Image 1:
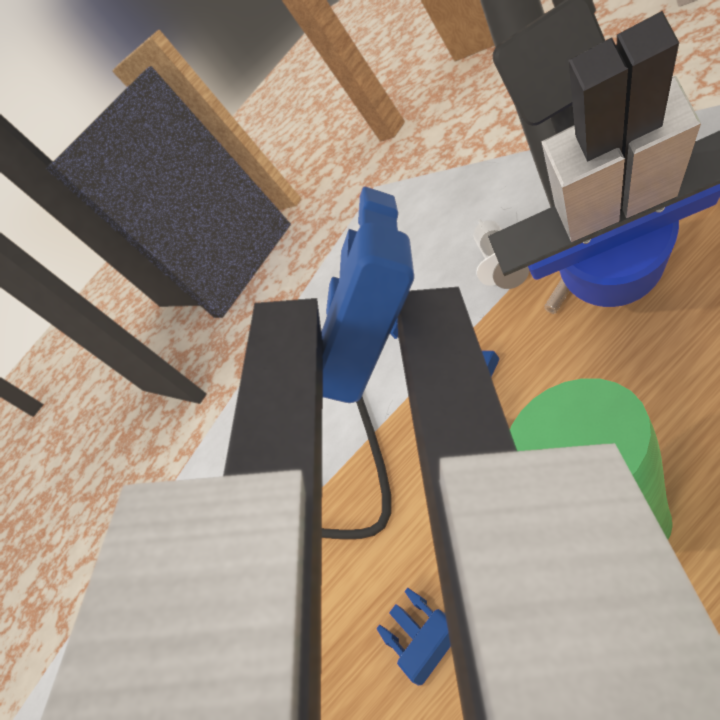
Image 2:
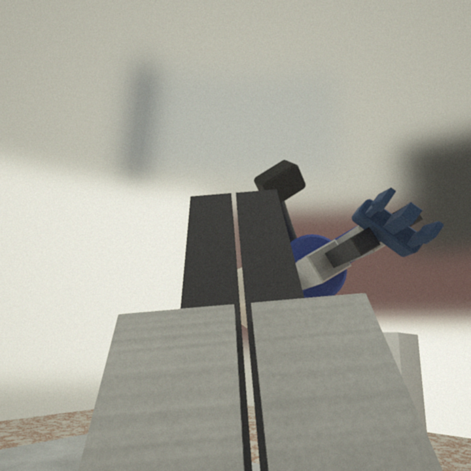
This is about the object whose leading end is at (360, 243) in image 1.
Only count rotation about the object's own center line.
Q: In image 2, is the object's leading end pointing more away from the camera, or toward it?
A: Toward
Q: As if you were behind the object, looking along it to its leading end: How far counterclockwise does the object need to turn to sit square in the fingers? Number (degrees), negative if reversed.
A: 22
